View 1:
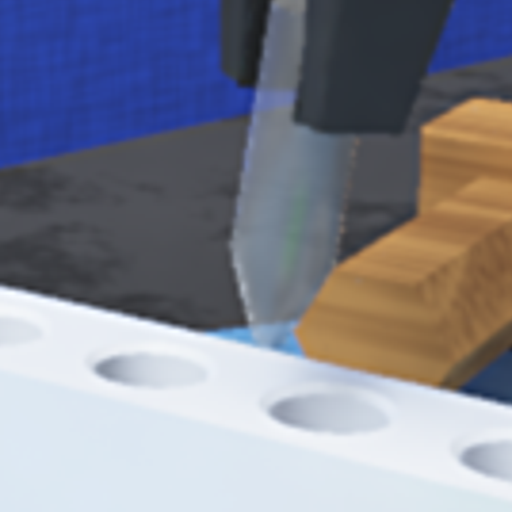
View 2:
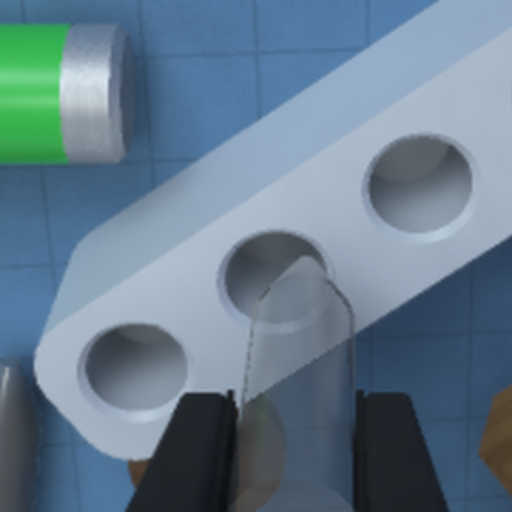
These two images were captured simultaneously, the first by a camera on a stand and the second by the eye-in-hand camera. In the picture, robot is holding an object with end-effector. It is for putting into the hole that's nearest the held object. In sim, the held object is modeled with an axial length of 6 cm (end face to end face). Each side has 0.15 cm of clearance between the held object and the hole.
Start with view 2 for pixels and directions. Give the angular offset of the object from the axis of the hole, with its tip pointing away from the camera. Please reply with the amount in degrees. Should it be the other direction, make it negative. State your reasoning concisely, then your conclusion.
If it were straight, the object would be seen about 29° from end-on
It's seen about 35° from end-on
Its back end leans 35 - 29 = 6° further from the camera, so its tip points nearer to the camera
Answer: -6

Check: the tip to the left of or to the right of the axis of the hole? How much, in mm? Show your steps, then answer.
Tip at (305, 266), hole at (276, 282)
Gap along the axis ≈ 10.5 mm
Pushed straight in, it lands at (303, 240)
Its miss has a component of 29.3 px to the right
Scale that way ≈ 5.02 px/mm
Offset = 29.3 / 5.02 = 5.8 mm
Answer: 5.8 mm right

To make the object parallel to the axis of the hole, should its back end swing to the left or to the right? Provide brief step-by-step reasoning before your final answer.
Tip at (305, 266)
50 mm back along its center line: (294, 471)
If it were straight, that would be at (321, 440)
The difference has a component of 28.5 px to the left
At about 7.05 px/mm, that's 28.5 / 7.05 = 4.0 mm
Its back end leans asin(4.0 / 50) = 5° that way, so its tip points to the right
Answer: Right

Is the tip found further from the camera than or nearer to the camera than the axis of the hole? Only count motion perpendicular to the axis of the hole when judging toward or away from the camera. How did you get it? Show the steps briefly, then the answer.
View 2: tip at (305, 266), hole at (276, 282)
View 1: tip at (267, 344), hole at (328, 408)
Let g be the gap along the axis, d the offset away from view 2's camera, and s the offset to the right in view 2
s ≈ 5.9 mm
In view 2 it looks -2.7 mm out along the axis: 0.5 g + 0.87 d - 0.02 s = -2.7
In view 1 it looks 9.7 mm out along the axis: 0.93 g + 0.2 d + 0.3 s = 9.7
Solving: g = 10.5 mm, d = -9.0 mm
Answer: Nearer
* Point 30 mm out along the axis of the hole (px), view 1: (334, 238)
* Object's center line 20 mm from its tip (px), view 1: (286, 233)
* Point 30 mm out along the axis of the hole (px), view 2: (279, 370)
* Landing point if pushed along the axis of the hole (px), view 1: (265, 403)

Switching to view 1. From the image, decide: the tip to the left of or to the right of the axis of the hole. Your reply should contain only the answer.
Left

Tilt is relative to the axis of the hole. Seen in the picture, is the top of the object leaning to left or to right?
right

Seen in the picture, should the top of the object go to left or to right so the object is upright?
left
